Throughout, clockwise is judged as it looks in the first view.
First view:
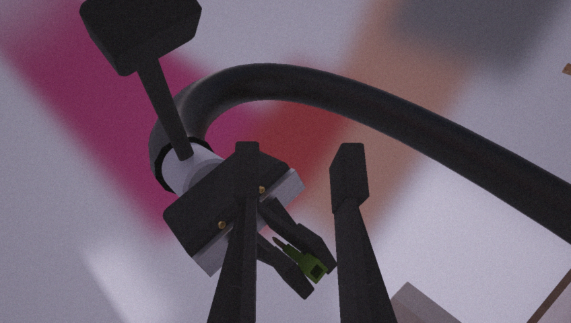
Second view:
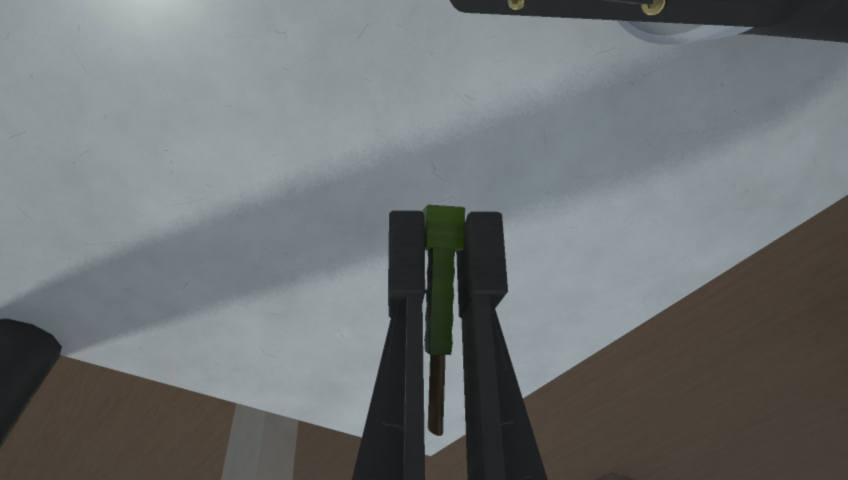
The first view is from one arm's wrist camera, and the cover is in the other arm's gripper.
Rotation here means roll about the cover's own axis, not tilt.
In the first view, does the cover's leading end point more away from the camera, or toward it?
toward
